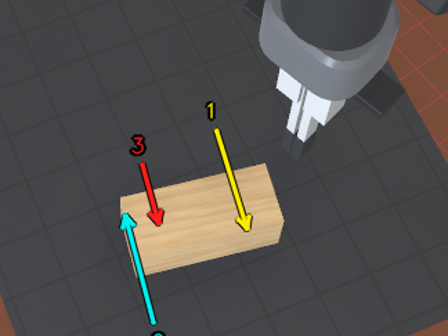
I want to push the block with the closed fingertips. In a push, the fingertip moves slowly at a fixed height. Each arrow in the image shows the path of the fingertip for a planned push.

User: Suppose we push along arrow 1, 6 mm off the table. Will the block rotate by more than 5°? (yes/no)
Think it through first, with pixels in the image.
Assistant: The push goes from (216, 130) to (247, 228).
In the image, it goes mostly down.
The center of mass is at (200, 220). Projected to the push's height, it's at (199, 228).
The push's line passes right of the center of mass.
Pushing down, right of the center of mass, turns it clockwise.
Answer: yes
